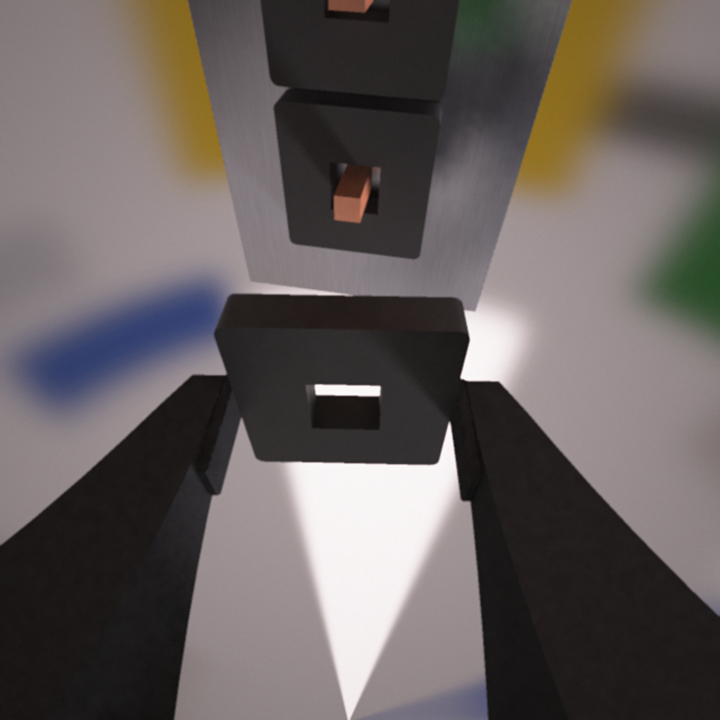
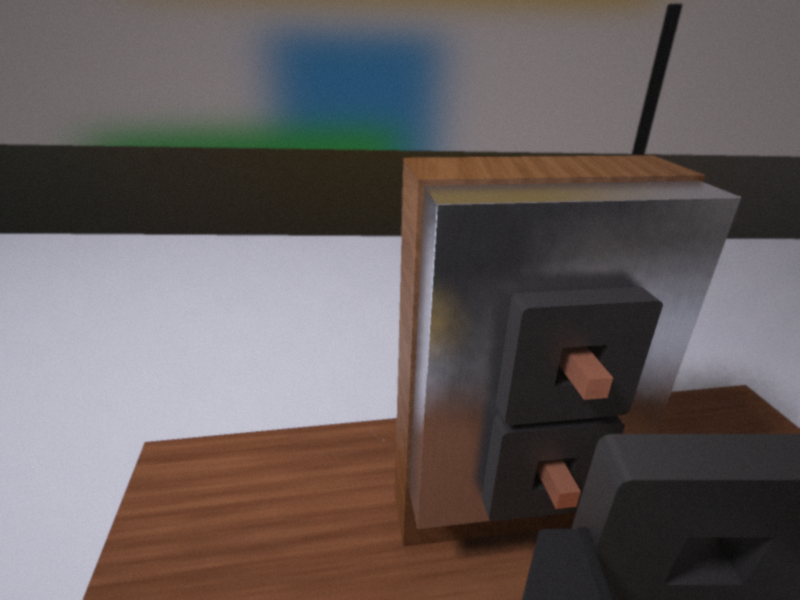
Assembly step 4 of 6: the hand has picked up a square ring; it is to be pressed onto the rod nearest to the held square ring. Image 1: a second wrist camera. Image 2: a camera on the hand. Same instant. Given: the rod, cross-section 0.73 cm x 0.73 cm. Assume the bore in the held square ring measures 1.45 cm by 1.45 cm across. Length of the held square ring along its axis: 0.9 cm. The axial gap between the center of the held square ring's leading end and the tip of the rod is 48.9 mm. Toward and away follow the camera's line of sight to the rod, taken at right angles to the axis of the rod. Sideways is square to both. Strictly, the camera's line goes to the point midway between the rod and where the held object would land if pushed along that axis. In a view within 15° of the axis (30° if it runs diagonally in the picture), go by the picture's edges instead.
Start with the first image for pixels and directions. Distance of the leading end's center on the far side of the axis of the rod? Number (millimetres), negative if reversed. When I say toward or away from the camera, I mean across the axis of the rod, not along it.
+7

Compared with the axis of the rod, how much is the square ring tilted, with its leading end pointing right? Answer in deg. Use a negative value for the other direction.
-7

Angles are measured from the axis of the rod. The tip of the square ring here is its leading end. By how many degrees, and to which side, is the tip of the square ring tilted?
7° to the left

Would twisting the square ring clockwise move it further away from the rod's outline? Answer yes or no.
No

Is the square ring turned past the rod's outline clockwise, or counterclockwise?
counterclockwise

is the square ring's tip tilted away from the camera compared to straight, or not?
yes
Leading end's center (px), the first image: [347, 374]
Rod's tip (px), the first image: [347, 209]
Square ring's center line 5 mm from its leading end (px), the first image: [345, 391]
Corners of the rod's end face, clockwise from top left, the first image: [333, 195], [360, 198], [359, 222], [334, 219]
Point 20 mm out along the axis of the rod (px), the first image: [331, 252]
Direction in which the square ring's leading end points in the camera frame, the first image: [0.02, -0.72, 0.69]
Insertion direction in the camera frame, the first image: [0.17, -0.75, 0.64]
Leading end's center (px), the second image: [689, 513]
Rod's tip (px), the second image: [598, 388]
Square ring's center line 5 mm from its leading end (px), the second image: [703, 538]
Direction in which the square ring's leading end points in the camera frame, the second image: [0.00, -0.53, 0.85]
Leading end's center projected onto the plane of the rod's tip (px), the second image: [573, 363]
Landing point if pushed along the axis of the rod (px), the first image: [379, 244]

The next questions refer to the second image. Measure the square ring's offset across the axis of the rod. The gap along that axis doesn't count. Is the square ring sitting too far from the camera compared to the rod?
No

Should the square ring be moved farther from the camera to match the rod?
Yes
